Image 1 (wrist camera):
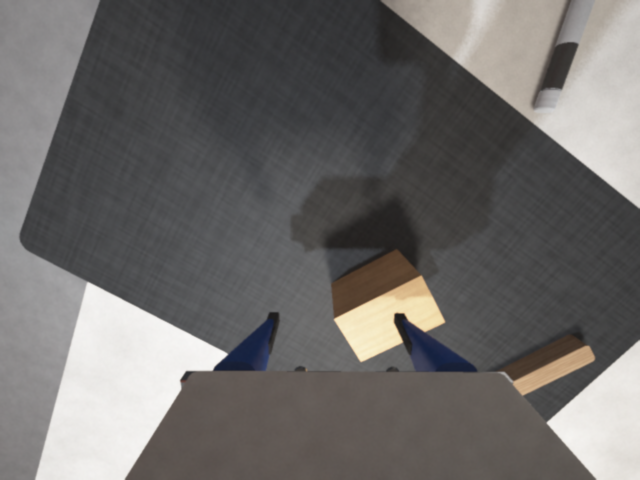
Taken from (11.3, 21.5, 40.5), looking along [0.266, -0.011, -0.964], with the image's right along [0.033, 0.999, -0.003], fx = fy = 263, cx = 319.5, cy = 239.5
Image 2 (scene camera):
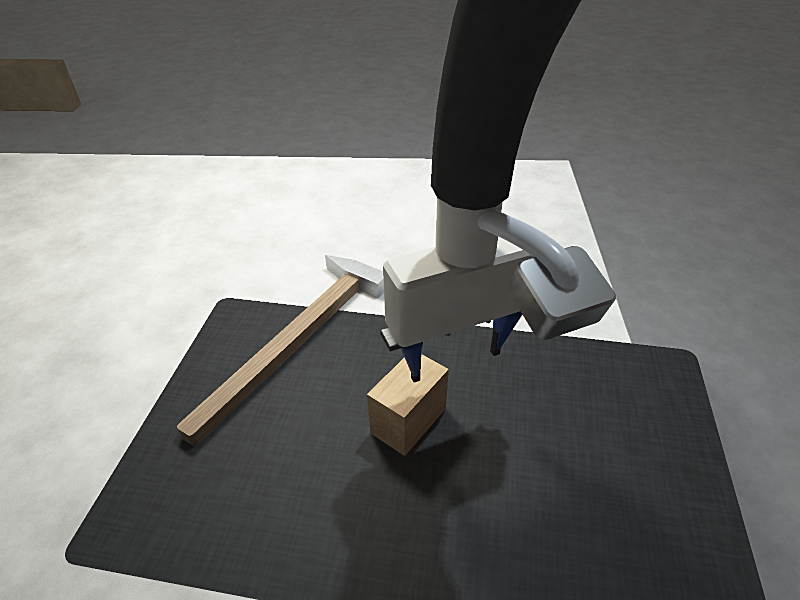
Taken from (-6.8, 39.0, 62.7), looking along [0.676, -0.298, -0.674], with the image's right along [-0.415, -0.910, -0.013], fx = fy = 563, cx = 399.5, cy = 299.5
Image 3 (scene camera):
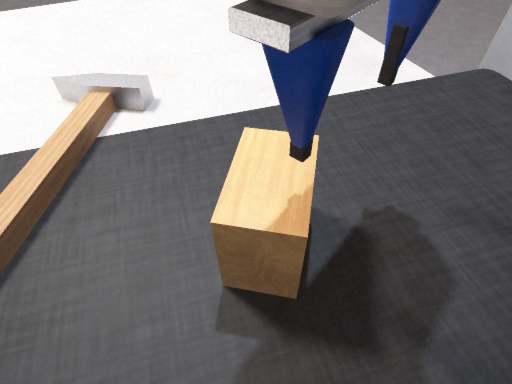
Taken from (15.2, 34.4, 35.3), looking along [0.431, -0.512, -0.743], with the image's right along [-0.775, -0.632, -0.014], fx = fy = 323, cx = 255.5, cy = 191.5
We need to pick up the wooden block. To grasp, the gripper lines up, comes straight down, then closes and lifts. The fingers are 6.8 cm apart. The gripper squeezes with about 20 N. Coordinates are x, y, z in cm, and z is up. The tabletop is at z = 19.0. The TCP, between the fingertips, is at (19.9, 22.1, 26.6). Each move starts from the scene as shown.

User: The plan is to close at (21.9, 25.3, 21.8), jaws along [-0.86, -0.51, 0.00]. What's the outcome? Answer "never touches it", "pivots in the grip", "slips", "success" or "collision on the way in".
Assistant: success

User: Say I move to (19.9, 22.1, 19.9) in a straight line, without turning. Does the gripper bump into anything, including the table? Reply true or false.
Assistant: true

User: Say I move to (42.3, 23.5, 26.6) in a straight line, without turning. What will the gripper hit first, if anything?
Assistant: Nothing

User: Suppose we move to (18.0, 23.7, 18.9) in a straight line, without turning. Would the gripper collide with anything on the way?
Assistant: Yes.

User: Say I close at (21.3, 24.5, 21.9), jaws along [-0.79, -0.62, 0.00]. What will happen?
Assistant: It's held firmly, and lifts cleanly.

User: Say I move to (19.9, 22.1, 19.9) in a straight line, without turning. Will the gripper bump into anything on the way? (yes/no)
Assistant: yes

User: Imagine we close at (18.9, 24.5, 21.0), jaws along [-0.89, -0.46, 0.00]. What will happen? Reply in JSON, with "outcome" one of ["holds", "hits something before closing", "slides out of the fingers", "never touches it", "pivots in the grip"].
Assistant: {"outcome": "hits something before closing"}

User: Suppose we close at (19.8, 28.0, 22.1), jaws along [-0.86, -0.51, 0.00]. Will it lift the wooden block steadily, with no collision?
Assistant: Yes.

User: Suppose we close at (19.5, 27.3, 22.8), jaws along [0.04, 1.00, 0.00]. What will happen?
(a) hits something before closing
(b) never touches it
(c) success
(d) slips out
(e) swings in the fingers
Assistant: d

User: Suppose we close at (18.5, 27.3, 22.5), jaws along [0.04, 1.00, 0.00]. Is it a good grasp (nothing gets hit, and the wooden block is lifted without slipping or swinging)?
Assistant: No

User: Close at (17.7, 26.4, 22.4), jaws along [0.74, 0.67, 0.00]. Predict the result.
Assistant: A finger hits the wooden block on the way in.

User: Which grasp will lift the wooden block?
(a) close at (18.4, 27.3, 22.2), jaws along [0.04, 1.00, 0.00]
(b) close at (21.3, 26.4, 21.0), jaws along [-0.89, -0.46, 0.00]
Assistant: (b)

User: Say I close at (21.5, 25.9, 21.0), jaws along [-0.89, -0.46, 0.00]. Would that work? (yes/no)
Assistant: yes
